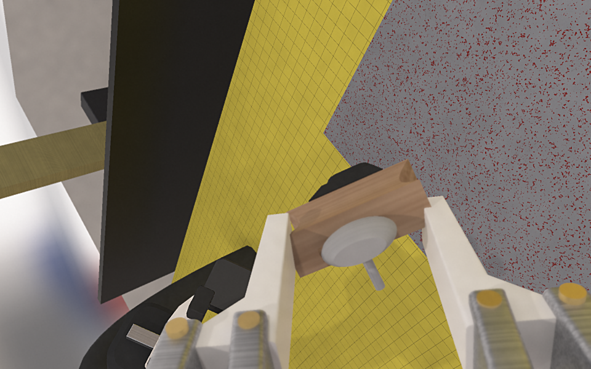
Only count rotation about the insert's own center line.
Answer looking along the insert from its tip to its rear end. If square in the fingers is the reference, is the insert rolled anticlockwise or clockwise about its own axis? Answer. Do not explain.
clockwise
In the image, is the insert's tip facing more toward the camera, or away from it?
away
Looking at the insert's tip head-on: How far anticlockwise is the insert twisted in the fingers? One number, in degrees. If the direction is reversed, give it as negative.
-18.1
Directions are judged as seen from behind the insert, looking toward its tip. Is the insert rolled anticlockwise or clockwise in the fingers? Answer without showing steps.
anticlockwise
